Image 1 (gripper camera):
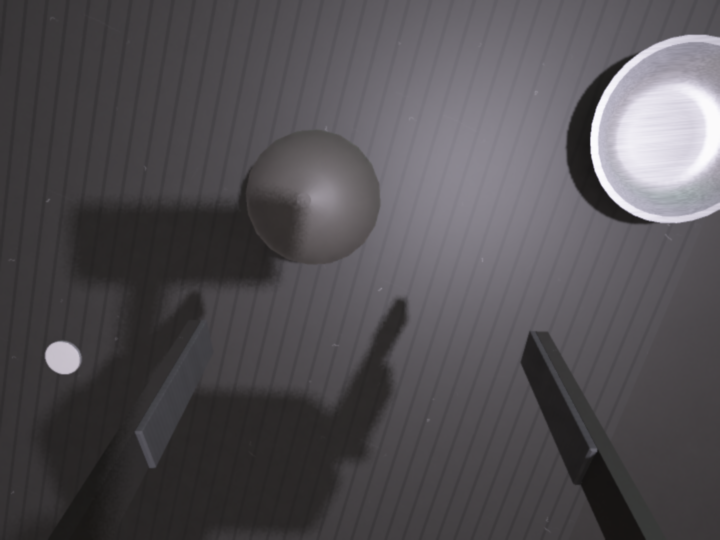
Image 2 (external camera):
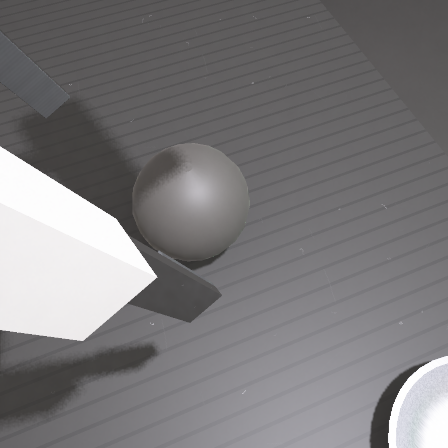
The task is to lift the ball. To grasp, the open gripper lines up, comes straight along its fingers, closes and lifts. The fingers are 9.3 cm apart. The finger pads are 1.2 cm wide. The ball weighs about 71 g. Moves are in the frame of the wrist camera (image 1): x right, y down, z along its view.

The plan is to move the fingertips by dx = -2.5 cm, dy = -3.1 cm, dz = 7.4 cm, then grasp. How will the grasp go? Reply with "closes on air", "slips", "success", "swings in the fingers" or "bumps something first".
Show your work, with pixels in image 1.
Open fingertips: (215, 246) and (409, 252)
Their height above the table: 2.9 cm
Way in: clear.
The fingers overlap it by 1.9 cm from their tips.
They meet a corner or a slope.
That's too steep for friction to hold.
Answer: slips

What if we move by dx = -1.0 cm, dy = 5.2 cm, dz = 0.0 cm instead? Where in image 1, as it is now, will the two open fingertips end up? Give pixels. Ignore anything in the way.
(176, 510) and (489, 523)

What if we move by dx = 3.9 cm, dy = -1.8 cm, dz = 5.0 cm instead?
(346, 275) and (568, 281)

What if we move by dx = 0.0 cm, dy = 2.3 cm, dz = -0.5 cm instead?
(204, 417) and (531, 430)

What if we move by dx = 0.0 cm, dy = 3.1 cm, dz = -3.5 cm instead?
(149, 510) and (593, 529)
